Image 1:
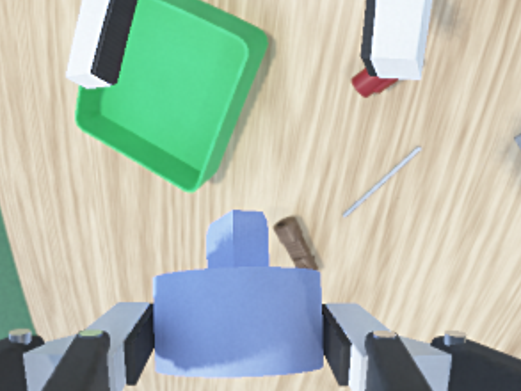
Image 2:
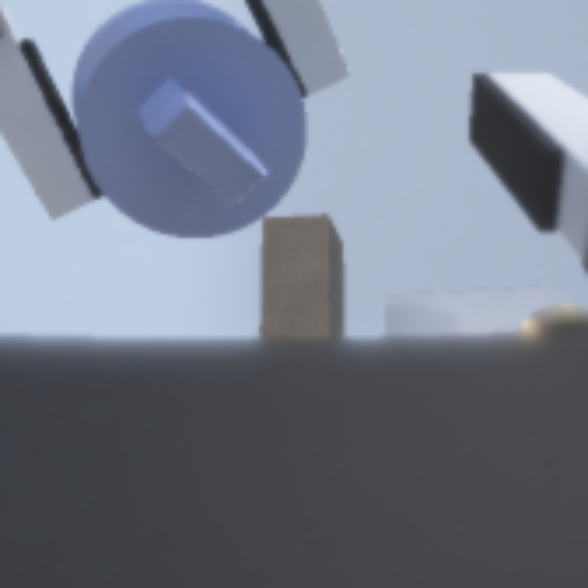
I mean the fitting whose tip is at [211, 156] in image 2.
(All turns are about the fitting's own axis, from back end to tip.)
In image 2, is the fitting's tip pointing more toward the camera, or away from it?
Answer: toward
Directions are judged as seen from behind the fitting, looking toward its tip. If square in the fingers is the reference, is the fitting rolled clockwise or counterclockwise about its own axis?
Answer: clockwise
